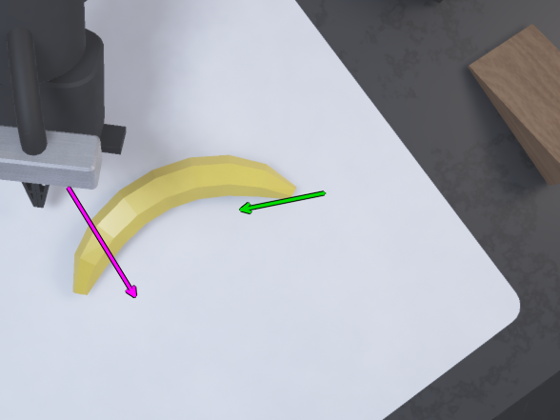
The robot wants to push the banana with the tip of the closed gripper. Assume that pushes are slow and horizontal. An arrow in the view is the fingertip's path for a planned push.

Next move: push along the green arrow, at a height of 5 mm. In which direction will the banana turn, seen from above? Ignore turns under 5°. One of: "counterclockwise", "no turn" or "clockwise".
no turn
